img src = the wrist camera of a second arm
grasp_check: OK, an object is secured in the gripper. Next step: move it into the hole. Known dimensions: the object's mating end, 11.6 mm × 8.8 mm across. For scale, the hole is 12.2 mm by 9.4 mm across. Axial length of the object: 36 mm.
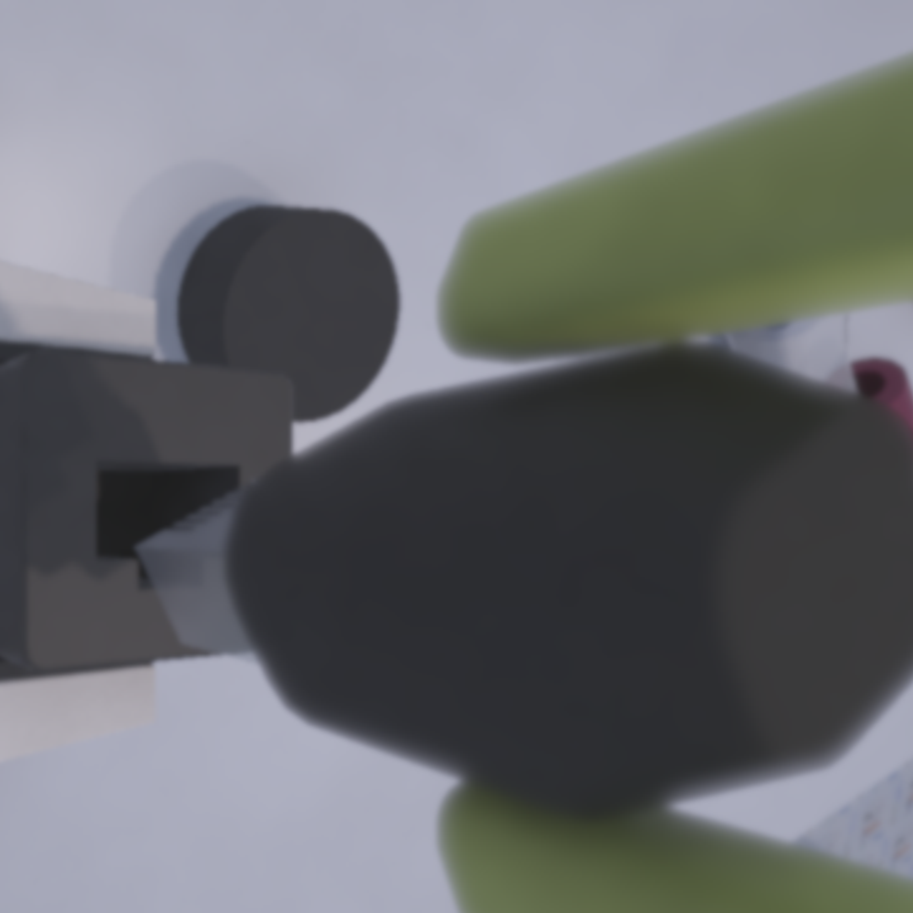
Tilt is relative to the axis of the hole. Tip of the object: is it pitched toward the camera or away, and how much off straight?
Away, 5°
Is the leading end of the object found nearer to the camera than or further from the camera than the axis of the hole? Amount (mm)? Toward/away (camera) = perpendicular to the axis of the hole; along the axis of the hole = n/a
Nearer, 2 mm
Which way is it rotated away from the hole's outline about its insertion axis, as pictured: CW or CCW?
CCW
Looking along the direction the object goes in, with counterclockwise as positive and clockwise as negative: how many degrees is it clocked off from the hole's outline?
27°
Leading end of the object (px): (232, 550)
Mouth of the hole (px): (171, 510)
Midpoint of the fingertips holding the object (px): (490, 568)
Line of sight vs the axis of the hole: 29°
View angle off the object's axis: 28°
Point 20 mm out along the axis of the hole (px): (344, 510)
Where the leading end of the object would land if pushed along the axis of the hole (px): (151, 544)
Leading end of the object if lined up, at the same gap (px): (255, 510)
